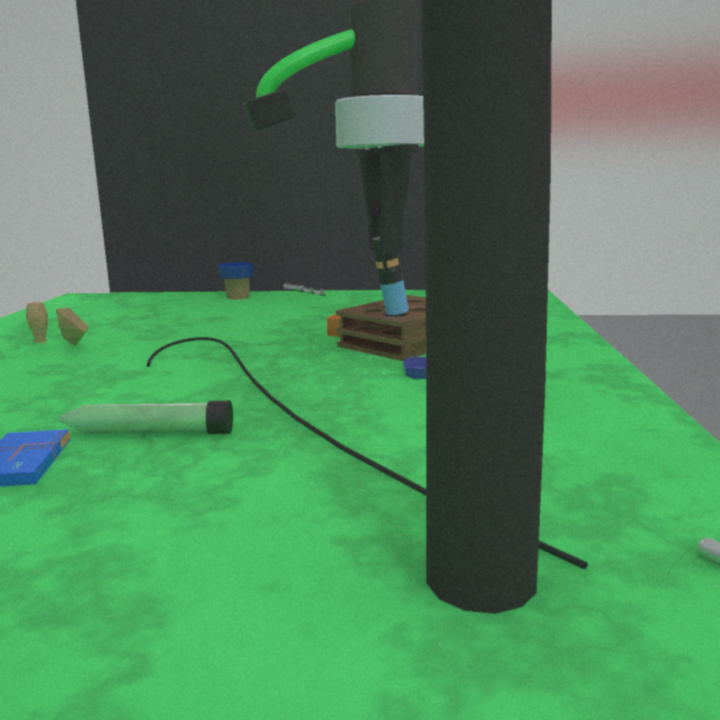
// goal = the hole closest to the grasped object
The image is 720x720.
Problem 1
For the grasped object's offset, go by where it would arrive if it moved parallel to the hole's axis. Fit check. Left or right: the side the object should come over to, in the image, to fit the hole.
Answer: Left
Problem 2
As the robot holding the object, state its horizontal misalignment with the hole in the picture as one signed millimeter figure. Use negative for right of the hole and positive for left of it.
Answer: -1.5 mm
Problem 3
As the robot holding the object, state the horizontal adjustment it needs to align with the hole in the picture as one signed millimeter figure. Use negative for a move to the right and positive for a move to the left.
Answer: +1.5 mm
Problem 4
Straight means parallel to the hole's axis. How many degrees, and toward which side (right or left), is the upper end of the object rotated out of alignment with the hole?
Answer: 10.4° to the left
